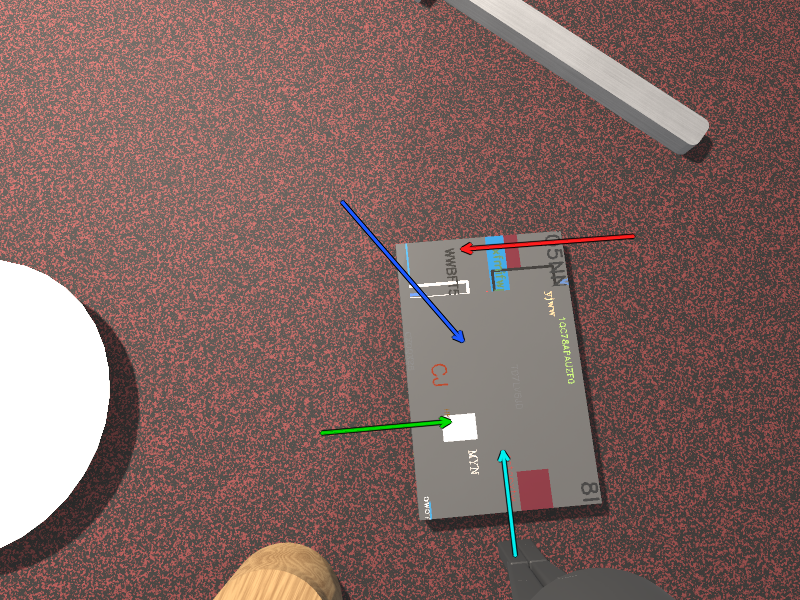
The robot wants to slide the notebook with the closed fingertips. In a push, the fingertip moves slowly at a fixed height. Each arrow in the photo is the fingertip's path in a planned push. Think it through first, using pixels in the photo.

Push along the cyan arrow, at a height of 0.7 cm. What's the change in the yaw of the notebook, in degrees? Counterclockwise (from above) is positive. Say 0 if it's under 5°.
Center of mass: (491, 367)
Path: (515, 555) to (503, 451)
Looking along the push, its line passes 0.1 cm right of the center of mass.
That leaves almost no lever to turn it.
Answer: 0
